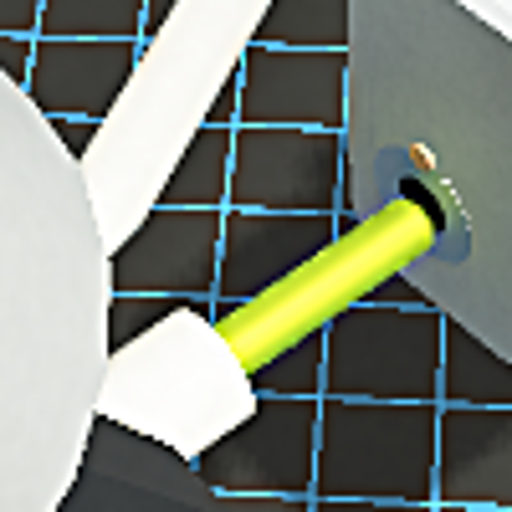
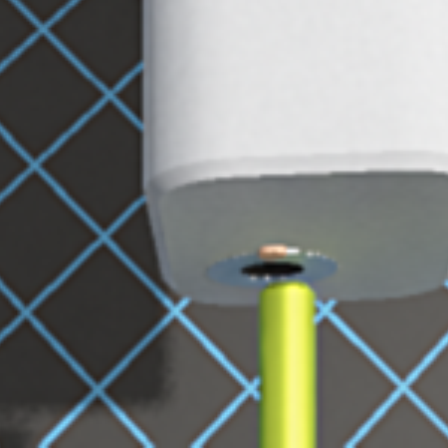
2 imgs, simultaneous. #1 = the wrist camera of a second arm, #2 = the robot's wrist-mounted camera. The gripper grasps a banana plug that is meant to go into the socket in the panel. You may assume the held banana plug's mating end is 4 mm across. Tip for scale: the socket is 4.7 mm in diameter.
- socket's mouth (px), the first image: (422, 204)
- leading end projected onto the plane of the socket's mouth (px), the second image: (285, 267)
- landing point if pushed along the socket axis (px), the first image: (432, 209)

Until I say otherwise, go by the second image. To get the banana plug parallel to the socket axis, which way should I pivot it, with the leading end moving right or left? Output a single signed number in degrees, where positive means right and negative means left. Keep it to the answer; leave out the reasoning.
-2

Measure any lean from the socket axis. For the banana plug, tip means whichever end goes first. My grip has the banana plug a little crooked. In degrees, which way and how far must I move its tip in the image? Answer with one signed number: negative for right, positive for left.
2°

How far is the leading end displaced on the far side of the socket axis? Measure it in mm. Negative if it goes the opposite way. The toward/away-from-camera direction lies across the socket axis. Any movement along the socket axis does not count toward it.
-0.3

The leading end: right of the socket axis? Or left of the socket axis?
right
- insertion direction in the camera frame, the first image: [0.75, -0.52, 0.41]
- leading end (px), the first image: (419, 219)
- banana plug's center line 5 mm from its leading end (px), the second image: (286, 357)
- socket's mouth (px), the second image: (272, 269)
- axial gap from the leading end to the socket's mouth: 1.2 mm
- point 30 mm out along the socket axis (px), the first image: (83, 455)
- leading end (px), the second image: (286, 285)

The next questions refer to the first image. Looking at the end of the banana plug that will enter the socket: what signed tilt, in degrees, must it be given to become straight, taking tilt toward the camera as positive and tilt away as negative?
-2°

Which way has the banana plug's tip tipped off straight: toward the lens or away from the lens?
Toward the lens, by 2°.
